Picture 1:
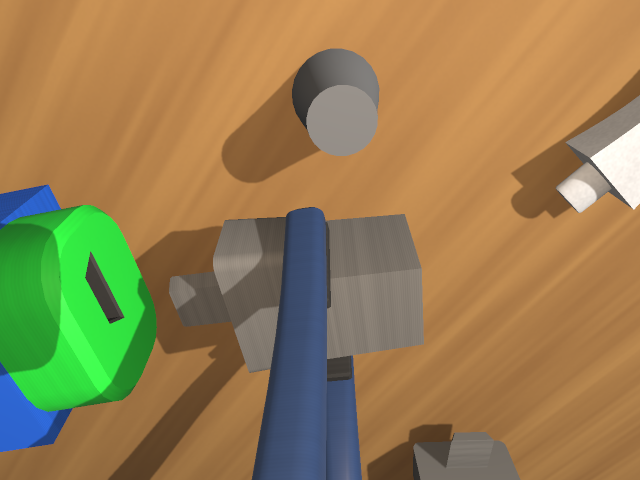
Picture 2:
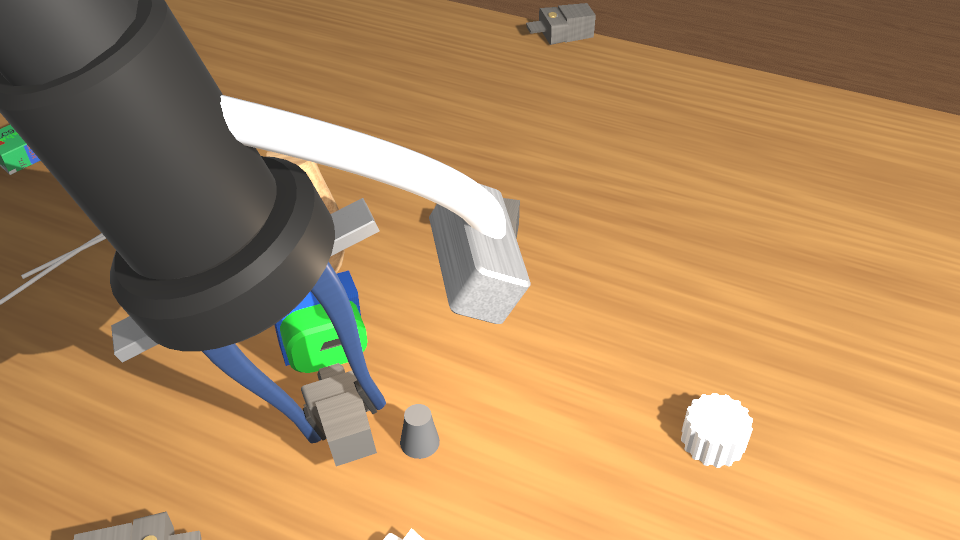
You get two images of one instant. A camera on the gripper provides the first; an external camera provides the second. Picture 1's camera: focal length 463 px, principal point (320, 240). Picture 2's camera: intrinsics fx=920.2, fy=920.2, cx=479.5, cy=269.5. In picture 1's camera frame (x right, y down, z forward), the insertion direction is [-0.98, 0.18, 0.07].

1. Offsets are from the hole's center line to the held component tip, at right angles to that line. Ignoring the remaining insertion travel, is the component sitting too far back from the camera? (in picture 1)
Yes.
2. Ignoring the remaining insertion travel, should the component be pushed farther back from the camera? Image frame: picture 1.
No.
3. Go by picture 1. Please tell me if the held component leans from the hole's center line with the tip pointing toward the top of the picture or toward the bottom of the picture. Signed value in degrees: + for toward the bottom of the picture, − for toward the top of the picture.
-3
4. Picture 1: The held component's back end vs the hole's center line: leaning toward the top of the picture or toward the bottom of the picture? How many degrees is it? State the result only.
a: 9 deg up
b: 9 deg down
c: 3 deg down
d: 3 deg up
c
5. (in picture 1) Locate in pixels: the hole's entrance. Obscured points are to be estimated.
(103, 293)
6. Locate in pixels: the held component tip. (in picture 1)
(177, 305)
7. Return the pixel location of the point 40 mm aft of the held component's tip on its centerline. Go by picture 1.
(375, 281)
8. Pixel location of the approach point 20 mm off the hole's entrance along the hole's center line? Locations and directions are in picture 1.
(202, 275)
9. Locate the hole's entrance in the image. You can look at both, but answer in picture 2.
(335, 342)
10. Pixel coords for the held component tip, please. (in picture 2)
(329, 367)
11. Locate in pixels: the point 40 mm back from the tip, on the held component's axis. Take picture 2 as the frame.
(348, 434)
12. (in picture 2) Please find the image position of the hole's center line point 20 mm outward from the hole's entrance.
(347, 373)
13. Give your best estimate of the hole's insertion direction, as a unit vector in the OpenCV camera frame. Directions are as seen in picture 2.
[-0.37, -0.65, 0.67]
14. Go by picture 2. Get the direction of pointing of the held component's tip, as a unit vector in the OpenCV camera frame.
[-0.32, -0.64, 0.70]
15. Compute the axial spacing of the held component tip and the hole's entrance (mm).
12.5 mm
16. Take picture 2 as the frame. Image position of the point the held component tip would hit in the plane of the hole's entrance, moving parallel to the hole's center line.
(322, 348)
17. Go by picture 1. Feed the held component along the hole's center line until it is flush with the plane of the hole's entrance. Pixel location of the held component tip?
(119, 315)
